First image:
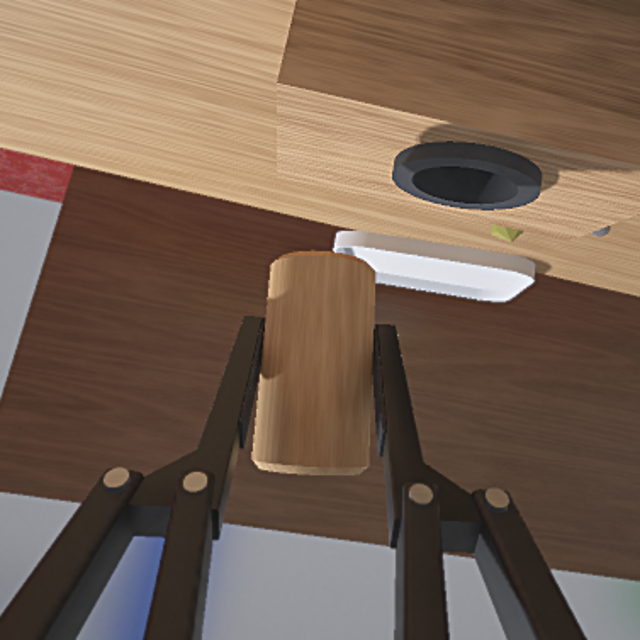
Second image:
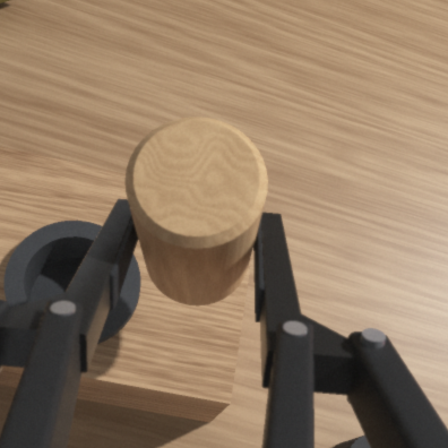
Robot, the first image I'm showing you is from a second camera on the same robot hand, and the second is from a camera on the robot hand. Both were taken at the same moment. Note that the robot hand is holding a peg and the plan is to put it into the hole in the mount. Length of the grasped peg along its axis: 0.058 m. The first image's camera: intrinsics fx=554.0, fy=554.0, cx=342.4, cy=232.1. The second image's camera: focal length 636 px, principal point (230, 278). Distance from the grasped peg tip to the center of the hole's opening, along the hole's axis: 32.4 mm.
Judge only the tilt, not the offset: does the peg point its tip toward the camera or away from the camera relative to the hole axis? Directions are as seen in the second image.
Away
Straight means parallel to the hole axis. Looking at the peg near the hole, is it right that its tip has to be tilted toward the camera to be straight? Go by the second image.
Yes
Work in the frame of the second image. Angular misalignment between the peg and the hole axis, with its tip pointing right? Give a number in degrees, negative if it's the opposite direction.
7
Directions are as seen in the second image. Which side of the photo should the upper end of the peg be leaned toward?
The right.
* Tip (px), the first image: (323, 264)
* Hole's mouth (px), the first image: (463, 186)
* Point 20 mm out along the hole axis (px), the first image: (455, 247)
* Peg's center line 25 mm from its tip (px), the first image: (318, 347)
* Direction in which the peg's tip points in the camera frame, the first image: [0.05, -0.95, 0.32]
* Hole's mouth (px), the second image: (73, 280)
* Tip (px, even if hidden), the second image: (197, 256)
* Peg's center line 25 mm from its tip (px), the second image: (197, 228)
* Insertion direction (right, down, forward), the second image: [-0.18, 0.35, 0.92]
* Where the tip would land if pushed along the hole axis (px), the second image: (185, 291)
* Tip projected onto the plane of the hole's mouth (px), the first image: (343, 164)
